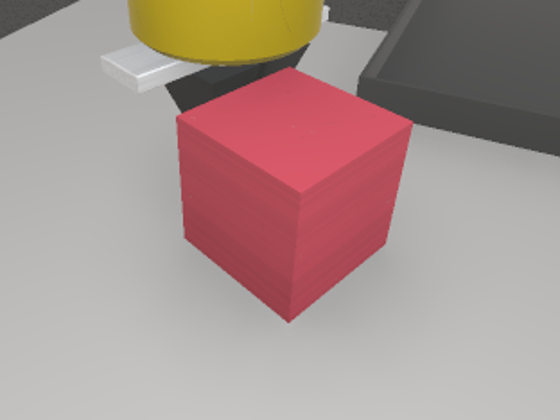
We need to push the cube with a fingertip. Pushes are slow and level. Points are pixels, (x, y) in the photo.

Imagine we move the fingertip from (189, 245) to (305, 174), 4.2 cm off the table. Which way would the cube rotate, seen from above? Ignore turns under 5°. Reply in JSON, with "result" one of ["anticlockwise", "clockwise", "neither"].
{"result": "anticlockwise"}
